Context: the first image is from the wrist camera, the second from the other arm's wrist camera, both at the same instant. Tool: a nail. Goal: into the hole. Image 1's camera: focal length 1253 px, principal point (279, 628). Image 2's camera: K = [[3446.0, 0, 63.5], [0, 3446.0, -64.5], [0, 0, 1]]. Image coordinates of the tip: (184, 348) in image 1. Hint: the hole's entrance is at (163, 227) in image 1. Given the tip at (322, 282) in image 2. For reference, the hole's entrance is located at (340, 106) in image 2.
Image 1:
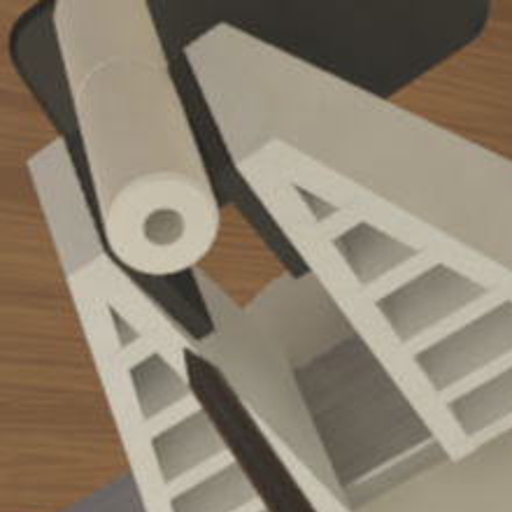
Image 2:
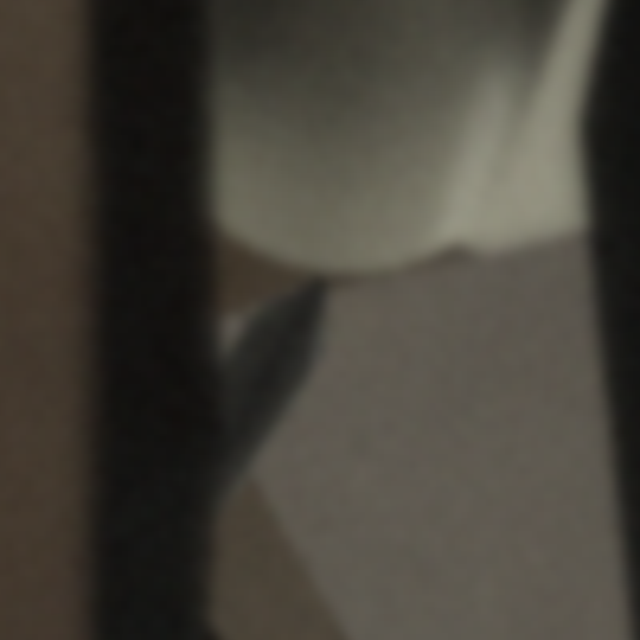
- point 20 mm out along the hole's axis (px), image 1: (210, 384)
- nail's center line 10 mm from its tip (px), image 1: (239, 431)
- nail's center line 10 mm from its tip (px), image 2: (241, 409)
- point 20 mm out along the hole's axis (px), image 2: (284, 350)
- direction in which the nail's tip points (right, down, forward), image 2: [0.20, -0.49, -0.85]
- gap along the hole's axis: 16 mm
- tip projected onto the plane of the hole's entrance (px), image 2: (373, 76)
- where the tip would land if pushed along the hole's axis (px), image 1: (149, 226)
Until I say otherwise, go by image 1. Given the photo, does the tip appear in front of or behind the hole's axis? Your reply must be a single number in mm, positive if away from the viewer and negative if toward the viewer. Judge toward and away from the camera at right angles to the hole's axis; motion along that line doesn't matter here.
0
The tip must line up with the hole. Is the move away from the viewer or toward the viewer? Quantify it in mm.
0 mm
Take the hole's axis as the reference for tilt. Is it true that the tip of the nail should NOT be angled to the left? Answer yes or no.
yes
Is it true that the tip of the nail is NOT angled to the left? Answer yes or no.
no
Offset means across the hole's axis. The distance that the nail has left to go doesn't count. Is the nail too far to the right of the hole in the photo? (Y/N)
N
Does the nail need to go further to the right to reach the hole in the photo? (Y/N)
Y
